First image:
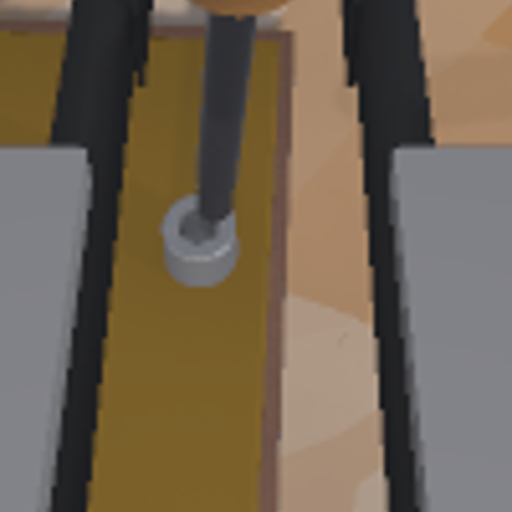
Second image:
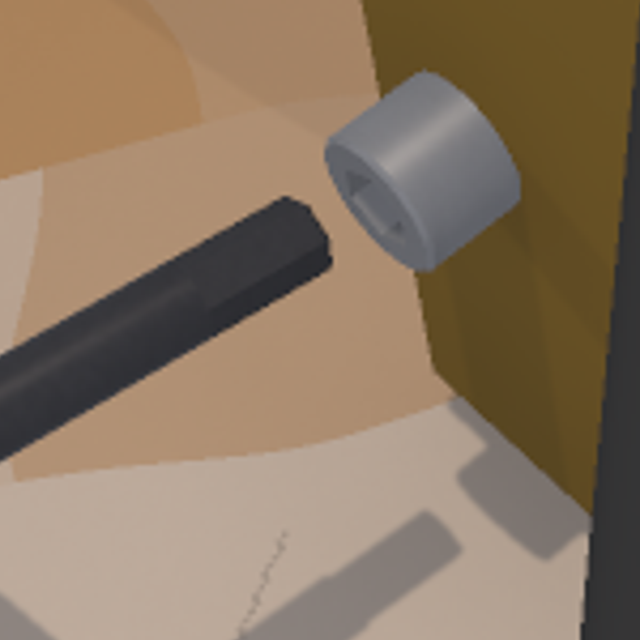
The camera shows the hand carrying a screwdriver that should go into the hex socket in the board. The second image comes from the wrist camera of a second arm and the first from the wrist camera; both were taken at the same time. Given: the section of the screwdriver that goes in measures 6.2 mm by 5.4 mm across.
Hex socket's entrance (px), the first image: [199, 225]
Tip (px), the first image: [214, 206]
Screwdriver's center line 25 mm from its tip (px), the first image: [221, 125]
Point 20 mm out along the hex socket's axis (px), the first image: [193, 153]
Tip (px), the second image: [312, 229]
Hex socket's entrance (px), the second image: [375, 207]
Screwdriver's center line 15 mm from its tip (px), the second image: [126, 336]
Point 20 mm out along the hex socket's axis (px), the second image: [145, 381]
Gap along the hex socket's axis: 4 mm
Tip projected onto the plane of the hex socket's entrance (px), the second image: [355, 197]
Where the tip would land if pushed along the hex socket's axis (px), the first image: [214, 219]
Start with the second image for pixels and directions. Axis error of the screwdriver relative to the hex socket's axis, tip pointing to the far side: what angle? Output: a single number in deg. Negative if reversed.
+2.1
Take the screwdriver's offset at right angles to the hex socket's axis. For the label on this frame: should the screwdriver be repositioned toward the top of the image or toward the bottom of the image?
Bottom
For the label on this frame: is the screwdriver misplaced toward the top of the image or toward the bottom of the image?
Top
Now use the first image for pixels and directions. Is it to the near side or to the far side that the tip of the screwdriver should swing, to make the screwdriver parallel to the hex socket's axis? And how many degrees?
Near side, 6.0°
